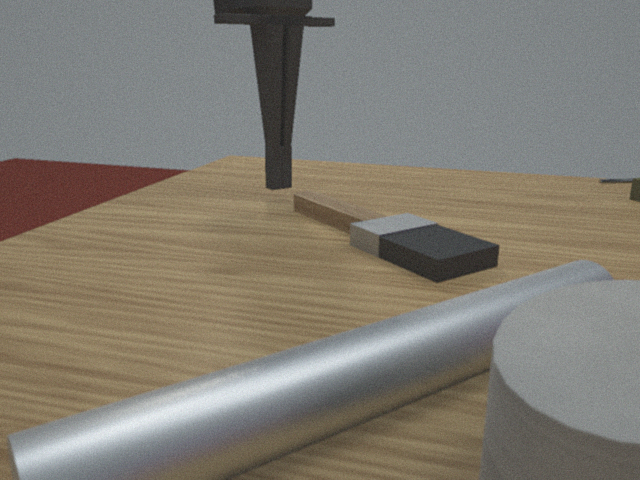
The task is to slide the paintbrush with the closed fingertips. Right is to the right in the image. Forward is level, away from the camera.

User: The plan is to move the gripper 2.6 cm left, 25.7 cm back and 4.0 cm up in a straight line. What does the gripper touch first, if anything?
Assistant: Nothing
